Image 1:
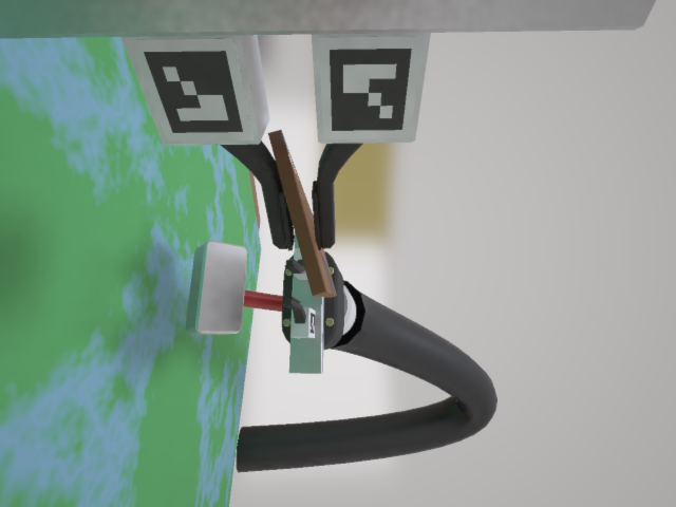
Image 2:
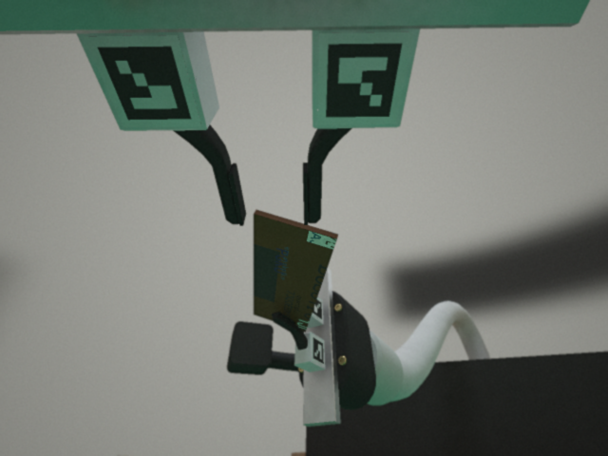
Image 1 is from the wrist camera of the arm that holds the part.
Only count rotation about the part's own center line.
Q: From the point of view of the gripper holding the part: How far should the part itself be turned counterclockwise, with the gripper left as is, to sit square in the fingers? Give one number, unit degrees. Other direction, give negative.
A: -15.6
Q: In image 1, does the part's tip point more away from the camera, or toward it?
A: Away
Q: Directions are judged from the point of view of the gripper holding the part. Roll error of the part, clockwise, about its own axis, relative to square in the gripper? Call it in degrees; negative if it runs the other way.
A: -15.6
